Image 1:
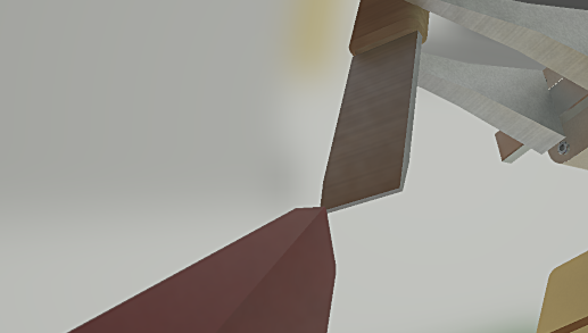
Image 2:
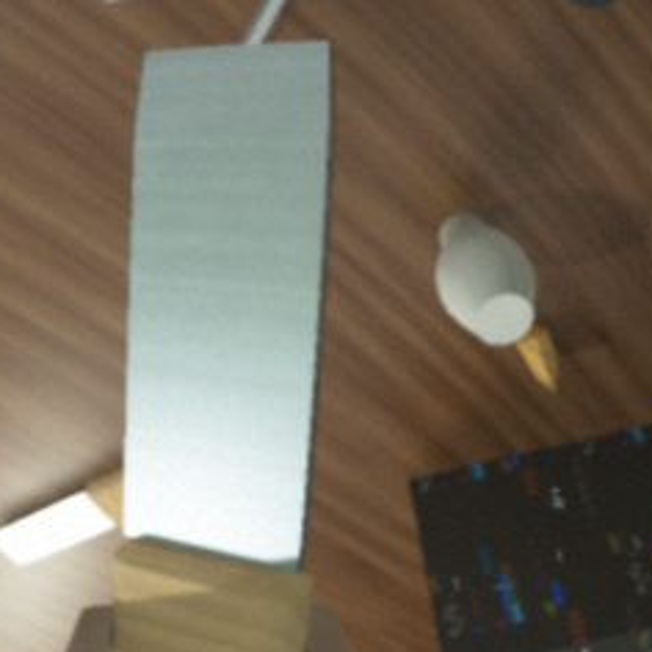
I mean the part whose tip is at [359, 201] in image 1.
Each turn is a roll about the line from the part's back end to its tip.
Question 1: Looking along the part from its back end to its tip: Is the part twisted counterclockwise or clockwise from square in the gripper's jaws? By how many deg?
27° counterclockwise
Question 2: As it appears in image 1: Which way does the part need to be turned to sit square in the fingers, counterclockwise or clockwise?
Counterclockwise
